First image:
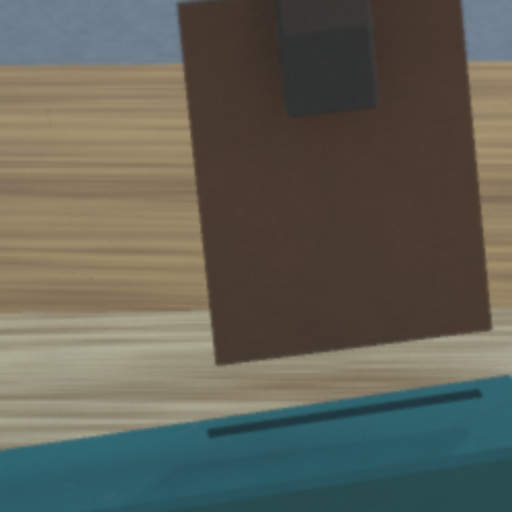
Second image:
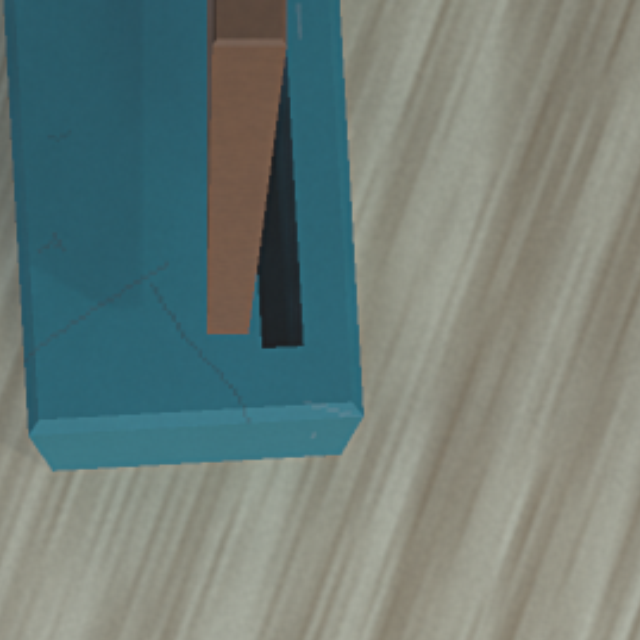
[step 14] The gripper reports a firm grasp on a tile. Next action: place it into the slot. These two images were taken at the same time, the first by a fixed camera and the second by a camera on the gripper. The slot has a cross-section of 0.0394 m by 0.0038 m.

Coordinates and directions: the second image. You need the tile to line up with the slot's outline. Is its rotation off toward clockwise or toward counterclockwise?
It's off toward clockwise.
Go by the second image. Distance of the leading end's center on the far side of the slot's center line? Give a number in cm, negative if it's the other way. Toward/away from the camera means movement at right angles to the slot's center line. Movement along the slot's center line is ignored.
-0.22
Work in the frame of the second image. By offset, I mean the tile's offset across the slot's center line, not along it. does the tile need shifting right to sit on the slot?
yes
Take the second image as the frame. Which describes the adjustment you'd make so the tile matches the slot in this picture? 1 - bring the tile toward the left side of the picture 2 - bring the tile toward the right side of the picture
2
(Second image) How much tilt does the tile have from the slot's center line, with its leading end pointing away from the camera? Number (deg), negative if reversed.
-0.1
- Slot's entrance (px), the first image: (345, 413)
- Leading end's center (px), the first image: (353, 345)
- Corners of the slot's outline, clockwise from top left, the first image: (206, 429), (478, 388), (483, 397), (208, 438)
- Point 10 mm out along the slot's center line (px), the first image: (338, 345)
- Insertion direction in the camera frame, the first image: [0.09, 0.99, 0.14]
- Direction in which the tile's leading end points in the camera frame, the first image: [0.09, 0.99, 0.14]
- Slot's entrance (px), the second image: (270, 129)
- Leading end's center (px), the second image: (227, 98)
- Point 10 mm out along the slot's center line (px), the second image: (276, 80)
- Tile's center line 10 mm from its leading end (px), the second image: (230, 40)
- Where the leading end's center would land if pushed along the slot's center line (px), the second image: (225, 150)
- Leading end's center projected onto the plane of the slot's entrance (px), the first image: (361, 421)
